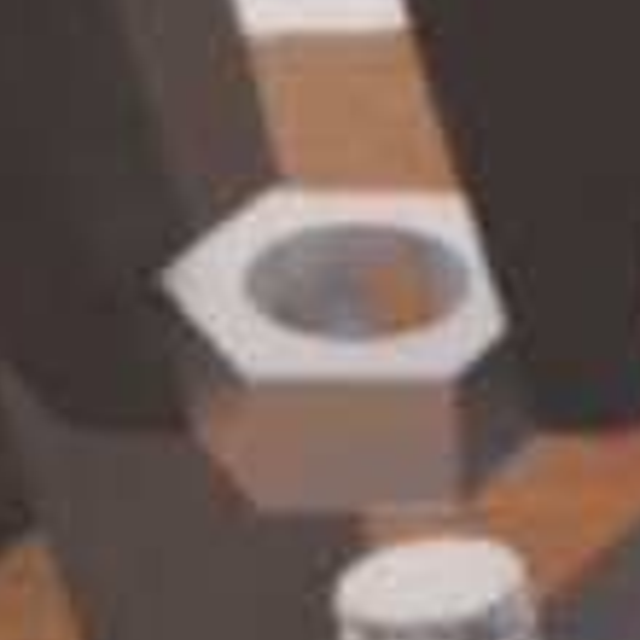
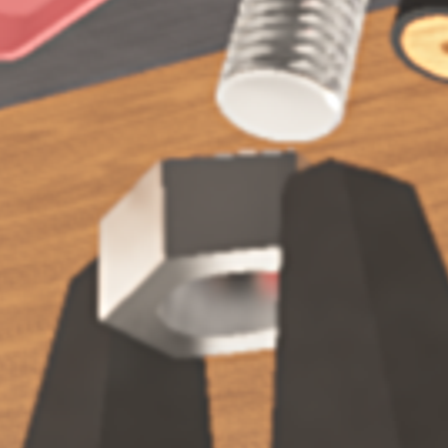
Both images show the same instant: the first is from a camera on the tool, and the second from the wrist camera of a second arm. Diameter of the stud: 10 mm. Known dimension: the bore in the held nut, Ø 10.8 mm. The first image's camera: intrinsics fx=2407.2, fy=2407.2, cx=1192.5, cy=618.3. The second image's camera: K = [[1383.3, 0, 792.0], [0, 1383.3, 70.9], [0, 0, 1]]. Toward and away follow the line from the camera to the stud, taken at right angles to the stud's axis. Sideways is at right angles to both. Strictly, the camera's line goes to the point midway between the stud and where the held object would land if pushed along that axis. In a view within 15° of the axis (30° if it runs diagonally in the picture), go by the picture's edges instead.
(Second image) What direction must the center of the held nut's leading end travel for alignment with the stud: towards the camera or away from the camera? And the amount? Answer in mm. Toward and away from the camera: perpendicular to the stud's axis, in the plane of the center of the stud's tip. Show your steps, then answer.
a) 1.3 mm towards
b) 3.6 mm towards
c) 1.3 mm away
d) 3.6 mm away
The second image: leading end at [232, 206], stud at [278, 109]
The first image: leading end at [370, 418], stud at [431, 577]
Let g be the gap along the axis, d the offset away from the second image's camera, and s the offset to the right in the second image
s ≈ -1.5 mm
In the second image it looks 8.2 mm out along the axis: 0.82 g + 0.57 d = 8.2
In the first image it looks -1.6 mm across the axis (right is positive): -0.97 d + 0.25 s = -1.6
Solving: g = 9.1 mm, d = 1.3 mm
=> a
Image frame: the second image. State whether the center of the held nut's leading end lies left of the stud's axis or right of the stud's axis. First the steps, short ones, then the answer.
Leading end at [232, 206], stud at [278, 109]
Gap along the axis ≈ 9.1 mm
Pushed straight on, it lands at [257, 113]
Its miss has a component of 19.7 px left
Scale that way ≈ 12.98 px/mm
Offset = 19.7 / 12.98 = 1.5 mm
=> left
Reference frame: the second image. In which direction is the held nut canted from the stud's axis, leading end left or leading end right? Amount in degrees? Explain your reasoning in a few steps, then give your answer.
Leading end at [232, 206]
10 mm back along its center line: [239, 322]
If it were straight, that would be at [202, 321]
The difference has a component of 36.2 px right
At about 14.42 px/mm, that's 36.2 / 14.42 = 2.5 mm
Its tail end leans asin(2.5 / 10) = 14° that way, so its leading end points left
=> 14° left
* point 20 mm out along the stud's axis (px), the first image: [367, 220]
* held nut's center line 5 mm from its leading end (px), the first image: [363, 338]
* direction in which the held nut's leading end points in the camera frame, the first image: [-0.15, 0.75, 0.64]
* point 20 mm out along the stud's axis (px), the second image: [222, 329]
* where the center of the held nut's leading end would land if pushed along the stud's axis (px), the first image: [398, 573]
